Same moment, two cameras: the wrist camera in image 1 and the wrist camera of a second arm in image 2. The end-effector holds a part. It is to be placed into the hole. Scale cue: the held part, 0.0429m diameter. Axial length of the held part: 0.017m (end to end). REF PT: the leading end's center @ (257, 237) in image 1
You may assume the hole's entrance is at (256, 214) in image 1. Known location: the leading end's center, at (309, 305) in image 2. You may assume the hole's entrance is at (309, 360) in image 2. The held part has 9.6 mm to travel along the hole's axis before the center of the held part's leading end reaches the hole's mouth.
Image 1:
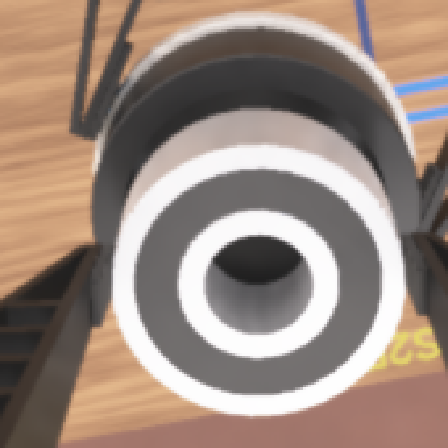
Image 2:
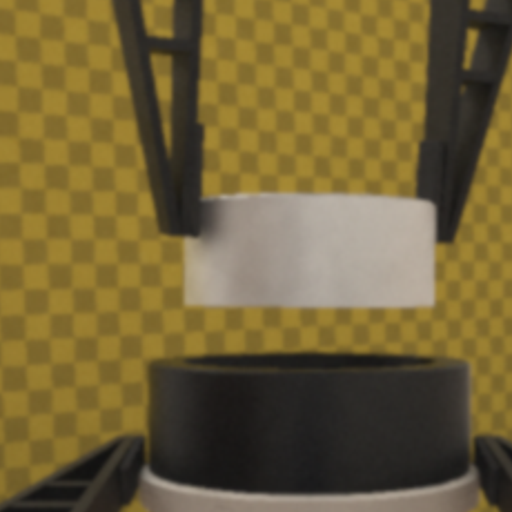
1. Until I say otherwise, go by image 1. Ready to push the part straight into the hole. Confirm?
Yes. It's lined up and straight, so slide it straight in.
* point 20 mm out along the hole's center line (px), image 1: (258, 266)
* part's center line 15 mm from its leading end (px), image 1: (258, 278)
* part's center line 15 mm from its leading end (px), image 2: (309, 218)
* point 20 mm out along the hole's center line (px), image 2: (309, 244)
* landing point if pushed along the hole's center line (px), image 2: (309, 360)
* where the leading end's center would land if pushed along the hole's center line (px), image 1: (256, 214)

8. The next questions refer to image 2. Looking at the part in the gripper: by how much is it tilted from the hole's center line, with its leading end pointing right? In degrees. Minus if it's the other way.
0
